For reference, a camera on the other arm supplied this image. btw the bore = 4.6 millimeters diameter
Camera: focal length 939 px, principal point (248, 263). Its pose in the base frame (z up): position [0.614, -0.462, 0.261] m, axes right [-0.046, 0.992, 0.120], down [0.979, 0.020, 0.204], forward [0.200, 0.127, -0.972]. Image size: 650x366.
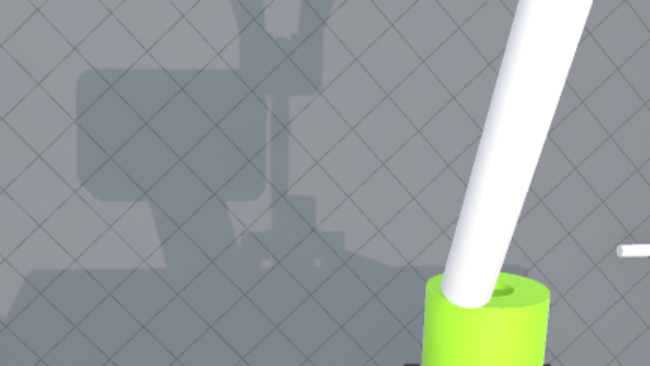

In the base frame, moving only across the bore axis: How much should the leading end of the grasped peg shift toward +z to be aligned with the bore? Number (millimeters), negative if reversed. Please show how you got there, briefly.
Move to the right ≈ 1.7 mm, along [-0.02, 0.93, 0.36]
Move away from the viewer ≈ 6.5 mm, along [-0.10, 0.36, -0.93]
z: 1.7 × 0.36 + 6.5 × -0.93 = -5.4 mm
So: -5.4
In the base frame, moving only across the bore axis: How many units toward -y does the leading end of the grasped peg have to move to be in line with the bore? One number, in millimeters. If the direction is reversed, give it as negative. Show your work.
Move to the right ≈ 1.7 mm, along [-0.02, 0.93, 0.36]
Move away from the viewer ≈ 6.5 mm, along [-0.10, 0.36, -0.93]
y: 1.7 × 0.93 + 6.5 × 0.36 = 3.9 mm
So: -3.9
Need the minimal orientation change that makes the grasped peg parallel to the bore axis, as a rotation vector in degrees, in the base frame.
[2, -32, -2]
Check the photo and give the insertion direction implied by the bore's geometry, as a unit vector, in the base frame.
[0.99, 0.06, -0.09]
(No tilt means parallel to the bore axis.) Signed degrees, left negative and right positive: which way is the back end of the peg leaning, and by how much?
+9°
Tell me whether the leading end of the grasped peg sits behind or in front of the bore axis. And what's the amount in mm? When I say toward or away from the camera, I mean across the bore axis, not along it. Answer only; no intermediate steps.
in front, 6.5 mm
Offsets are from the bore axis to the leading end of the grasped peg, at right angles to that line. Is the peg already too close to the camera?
Yes
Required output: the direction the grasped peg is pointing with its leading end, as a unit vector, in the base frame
[0.80, 0.08, -0.60]
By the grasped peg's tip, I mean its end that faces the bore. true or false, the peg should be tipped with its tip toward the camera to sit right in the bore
true
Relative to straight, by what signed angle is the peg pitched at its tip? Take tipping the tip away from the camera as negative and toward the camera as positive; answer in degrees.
-31°
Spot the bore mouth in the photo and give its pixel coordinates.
(487, 288)
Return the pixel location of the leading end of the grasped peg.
(466, 288)
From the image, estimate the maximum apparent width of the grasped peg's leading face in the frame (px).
52 px
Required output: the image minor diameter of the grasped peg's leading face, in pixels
37 px
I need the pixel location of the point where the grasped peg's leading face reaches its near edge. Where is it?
(462, 307)
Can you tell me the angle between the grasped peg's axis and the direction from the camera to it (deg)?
42°
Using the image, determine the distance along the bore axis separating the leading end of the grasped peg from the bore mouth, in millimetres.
1.9 mm
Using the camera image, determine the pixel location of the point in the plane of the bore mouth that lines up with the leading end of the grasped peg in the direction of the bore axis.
(465, 310)
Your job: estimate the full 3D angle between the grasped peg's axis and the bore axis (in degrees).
32°
